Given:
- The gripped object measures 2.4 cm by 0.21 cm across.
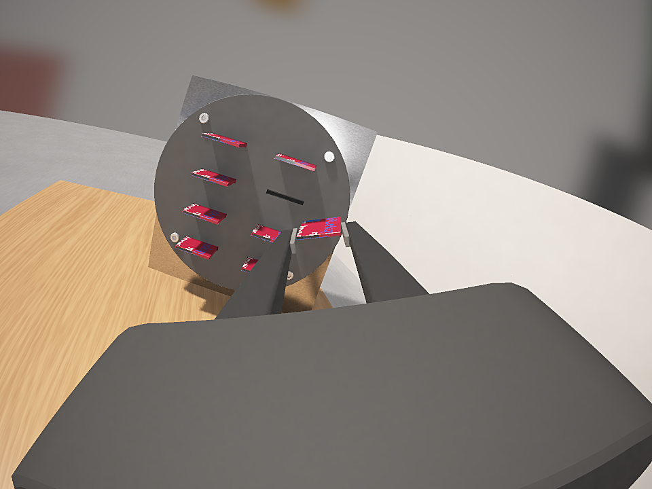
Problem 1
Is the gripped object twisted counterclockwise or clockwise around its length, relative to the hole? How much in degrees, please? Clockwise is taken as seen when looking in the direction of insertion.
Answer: Counterclockwise, 26°
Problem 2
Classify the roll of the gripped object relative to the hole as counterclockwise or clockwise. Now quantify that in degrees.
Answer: Counterclockwise, 26°
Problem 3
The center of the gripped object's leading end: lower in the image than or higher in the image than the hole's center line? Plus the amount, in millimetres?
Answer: Lower, 13.8 mm
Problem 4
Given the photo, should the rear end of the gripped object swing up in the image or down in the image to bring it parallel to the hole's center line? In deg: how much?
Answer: Up, 2°
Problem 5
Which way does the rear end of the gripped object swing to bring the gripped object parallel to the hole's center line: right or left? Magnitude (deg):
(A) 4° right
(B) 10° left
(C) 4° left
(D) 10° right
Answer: A
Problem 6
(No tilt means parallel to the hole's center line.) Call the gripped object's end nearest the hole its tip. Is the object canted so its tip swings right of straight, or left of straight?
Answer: Right
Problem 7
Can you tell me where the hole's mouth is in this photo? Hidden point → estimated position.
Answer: (285, 197)
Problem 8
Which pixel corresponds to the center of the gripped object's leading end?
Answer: (322, 220)
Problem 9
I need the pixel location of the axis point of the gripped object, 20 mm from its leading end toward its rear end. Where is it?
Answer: (320, 229)
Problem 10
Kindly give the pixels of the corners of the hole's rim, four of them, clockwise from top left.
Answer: (267, 189), (304, 201), (302, 205), (265, 193)
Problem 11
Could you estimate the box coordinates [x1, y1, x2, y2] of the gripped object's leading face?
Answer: [303, 216, 341, 224]
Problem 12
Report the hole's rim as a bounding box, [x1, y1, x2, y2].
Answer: [265, 189, 304, 205]
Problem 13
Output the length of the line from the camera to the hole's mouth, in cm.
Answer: 21.1 cm
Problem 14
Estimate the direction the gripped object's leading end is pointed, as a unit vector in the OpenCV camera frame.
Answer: [0.04, -0.33, 0.94]
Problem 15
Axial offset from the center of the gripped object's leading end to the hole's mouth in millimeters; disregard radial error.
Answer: Can't tell exactly from nearly end-on: about 3 to 25 mm. A side view would help.
